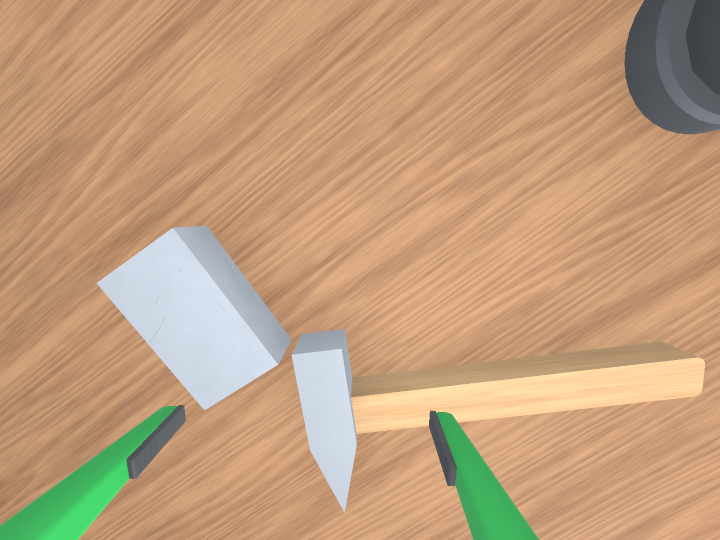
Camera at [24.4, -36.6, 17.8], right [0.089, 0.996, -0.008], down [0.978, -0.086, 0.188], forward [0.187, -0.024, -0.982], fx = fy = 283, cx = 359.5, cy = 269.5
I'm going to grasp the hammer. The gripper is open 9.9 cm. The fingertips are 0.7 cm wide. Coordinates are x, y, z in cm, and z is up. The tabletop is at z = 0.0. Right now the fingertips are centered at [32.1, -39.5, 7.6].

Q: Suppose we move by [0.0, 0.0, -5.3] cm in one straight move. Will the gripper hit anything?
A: Yes.

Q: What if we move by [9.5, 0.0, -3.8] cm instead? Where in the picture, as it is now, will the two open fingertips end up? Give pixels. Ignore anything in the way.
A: [256, 508] and [421, 512]

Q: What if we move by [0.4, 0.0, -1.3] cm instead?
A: [205, 401] and [422, 405]

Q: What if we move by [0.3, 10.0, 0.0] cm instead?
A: [433, 401] and [681, 406]

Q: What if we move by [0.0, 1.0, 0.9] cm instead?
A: [198, 427] and [462, 433]

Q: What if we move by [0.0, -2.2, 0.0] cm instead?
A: [134, 416] and [376, 421]

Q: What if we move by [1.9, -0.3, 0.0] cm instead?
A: [187, 452] and [423, 458]

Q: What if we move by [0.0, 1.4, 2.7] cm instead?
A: [176, 468] and [493, 475]
